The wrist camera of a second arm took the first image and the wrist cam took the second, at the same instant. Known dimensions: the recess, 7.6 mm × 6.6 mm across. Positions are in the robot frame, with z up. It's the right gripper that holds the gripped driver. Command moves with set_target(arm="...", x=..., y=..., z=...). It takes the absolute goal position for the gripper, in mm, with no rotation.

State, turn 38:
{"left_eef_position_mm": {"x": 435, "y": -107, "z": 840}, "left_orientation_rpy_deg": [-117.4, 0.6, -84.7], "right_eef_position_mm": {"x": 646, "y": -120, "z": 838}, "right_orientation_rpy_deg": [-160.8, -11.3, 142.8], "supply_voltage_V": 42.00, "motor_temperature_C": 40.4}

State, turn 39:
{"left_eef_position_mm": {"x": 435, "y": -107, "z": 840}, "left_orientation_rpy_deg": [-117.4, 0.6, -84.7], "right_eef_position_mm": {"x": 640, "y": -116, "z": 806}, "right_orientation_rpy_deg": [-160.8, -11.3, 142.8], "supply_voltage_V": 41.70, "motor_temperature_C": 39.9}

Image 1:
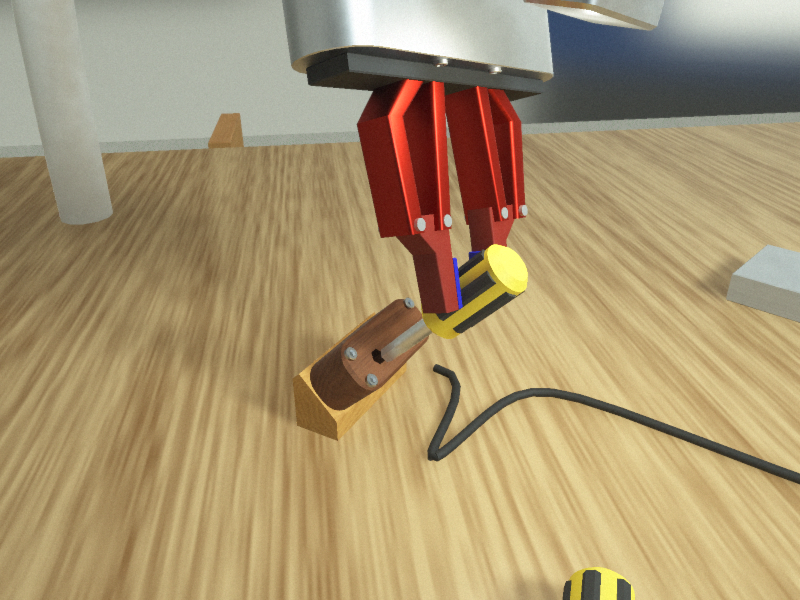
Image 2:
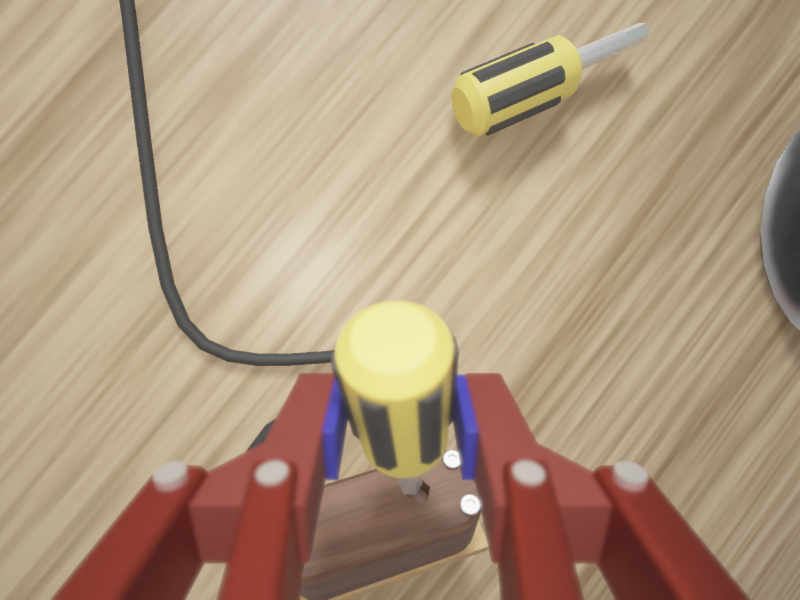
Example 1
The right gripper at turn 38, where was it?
{"x": 646, "y": -120, "z": 838}
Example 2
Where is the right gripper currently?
{"x": 640, "y": -116, "z": 806}
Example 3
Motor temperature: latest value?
39.9 C
